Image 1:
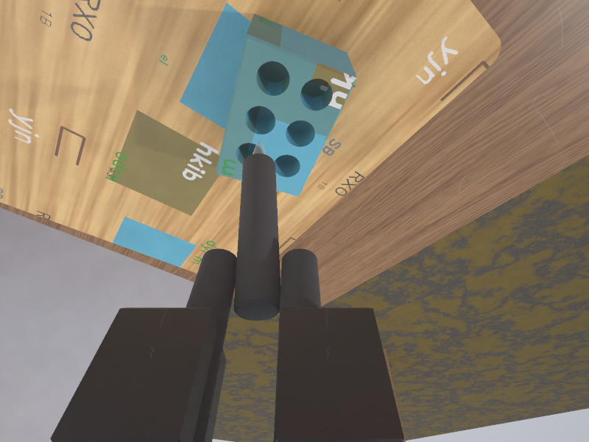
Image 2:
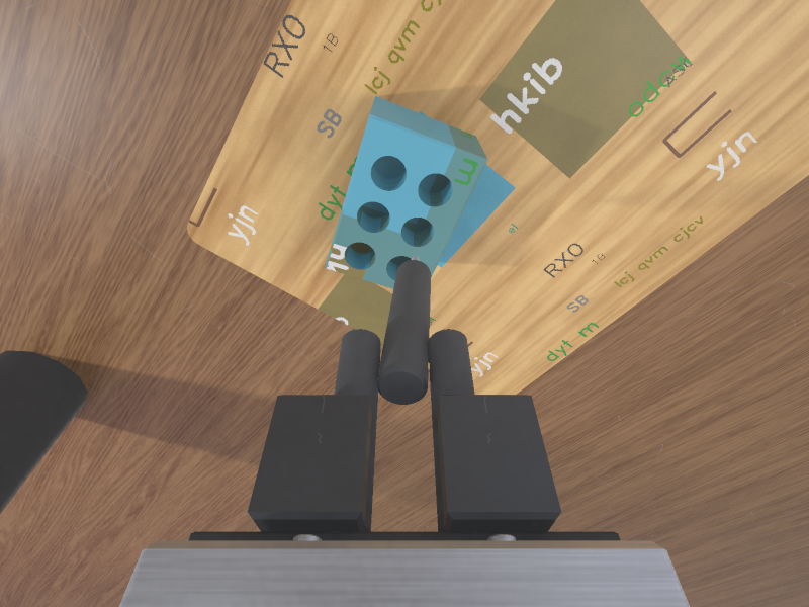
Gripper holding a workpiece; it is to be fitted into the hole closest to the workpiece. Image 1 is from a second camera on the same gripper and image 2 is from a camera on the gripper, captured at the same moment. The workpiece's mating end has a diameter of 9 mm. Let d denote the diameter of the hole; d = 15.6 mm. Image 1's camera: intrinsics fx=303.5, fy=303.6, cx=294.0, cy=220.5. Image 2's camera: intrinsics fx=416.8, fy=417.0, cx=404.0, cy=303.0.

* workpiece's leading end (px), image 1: [259, 142]
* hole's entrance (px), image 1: [260, 120]
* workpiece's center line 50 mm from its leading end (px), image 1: [258, 226]
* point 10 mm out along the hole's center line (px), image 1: [258, 130]
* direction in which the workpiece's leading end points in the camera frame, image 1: [-0.07, -0.77, 0.64]
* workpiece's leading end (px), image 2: [415, 257]
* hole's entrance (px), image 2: [417, 232]
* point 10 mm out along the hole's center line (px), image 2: [417, 242]
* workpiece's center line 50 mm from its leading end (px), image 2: [408, 321]
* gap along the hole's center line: 0.0220 m
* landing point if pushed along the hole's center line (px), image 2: [414, 233]
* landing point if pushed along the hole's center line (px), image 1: [262, 119]

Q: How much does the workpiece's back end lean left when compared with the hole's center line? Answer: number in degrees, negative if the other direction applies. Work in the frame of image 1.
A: -5

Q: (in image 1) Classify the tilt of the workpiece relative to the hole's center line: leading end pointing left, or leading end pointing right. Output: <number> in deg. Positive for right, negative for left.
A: -5

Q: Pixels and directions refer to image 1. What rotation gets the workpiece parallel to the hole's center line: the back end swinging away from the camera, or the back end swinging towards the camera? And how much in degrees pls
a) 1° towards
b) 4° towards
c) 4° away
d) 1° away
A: b

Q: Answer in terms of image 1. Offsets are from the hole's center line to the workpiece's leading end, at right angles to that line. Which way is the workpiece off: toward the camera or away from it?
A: Toward the camera, 1.0 mm.

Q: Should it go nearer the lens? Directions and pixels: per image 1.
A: No
